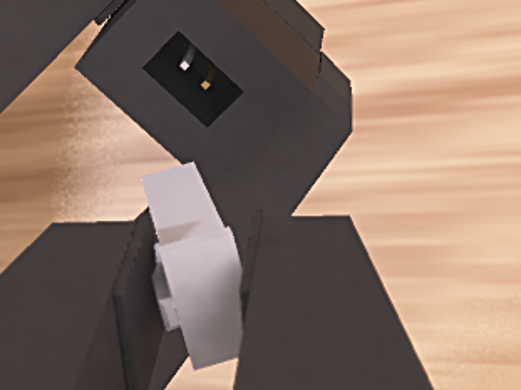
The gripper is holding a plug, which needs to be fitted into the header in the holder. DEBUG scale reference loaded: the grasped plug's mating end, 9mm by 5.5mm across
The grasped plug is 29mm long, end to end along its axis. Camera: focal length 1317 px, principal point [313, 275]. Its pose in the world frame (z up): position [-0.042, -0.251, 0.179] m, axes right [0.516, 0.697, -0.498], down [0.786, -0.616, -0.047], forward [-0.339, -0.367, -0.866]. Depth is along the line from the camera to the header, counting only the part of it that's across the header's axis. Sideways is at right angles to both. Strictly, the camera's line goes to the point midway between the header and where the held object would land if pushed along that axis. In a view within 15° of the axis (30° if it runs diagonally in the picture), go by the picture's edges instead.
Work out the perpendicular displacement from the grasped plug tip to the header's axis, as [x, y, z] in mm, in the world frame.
[-5.4, 7.9, 4.4]
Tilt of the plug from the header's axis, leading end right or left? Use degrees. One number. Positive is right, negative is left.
-10
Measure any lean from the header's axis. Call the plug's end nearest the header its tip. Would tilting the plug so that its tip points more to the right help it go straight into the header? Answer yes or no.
yes
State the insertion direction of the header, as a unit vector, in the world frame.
[-0.63, 0.00, -0.78]
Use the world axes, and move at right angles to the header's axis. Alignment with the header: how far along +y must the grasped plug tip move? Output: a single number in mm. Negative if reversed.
7.9
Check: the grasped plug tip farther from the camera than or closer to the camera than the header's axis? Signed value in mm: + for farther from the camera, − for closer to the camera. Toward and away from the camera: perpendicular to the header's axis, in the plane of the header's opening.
9.9
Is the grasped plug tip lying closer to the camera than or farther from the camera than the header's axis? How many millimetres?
9.9 mm farther
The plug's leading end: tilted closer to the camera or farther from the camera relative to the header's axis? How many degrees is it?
14° farther
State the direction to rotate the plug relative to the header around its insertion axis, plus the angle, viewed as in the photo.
counterclockwise, 33°
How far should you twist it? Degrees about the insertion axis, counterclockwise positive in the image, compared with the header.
+33
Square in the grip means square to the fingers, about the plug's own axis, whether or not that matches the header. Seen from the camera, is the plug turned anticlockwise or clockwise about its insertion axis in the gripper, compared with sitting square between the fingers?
Anticlockwise
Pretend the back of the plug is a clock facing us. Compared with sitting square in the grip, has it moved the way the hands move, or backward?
It has moved backward, 11°.
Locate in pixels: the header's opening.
[193, 80]
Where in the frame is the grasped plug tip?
[178, 210]
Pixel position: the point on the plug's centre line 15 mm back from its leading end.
[194, 253]
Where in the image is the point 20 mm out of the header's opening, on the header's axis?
[161, 151]
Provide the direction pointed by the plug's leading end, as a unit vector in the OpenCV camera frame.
[-0.19, -0.31, 0.93]
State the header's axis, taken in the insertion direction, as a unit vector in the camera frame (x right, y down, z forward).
[0.06, -0.46, 0.89]
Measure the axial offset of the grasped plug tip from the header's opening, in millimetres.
9.7
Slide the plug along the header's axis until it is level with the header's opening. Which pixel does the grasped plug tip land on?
[192, 172]
